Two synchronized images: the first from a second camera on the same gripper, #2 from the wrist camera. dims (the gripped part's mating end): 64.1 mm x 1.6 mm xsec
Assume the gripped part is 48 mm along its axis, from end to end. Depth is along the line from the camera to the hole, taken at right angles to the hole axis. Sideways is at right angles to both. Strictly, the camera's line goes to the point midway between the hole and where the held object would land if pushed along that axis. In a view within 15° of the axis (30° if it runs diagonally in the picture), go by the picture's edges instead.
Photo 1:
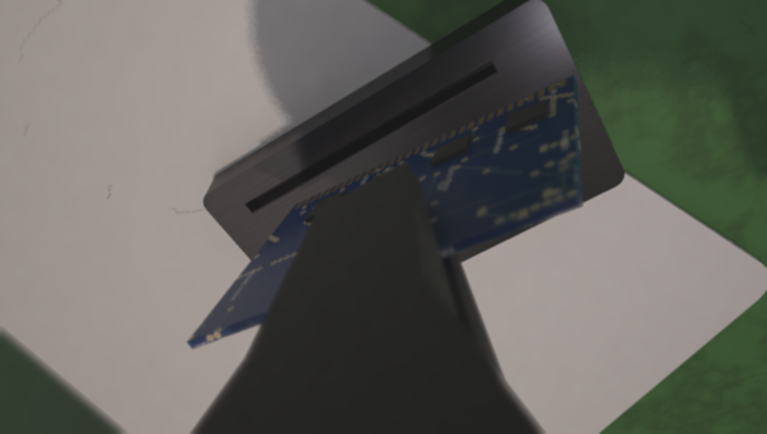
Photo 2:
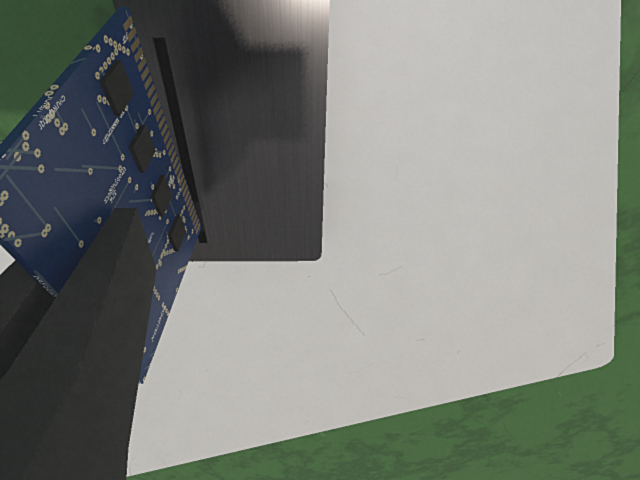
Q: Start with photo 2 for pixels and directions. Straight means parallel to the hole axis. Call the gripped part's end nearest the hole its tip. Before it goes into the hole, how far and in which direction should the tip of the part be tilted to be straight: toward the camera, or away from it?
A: 14° away from the camera
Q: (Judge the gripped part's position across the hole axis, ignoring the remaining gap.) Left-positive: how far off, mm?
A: 4.5 mm
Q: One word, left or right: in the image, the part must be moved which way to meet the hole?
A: right
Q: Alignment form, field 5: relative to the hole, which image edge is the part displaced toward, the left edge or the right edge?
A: Left edge
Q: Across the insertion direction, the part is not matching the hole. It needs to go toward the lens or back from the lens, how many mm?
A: Back from the lens, 12.1 mm.
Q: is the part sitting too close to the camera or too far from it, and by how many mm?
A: too close to the camera, 12.1 mm
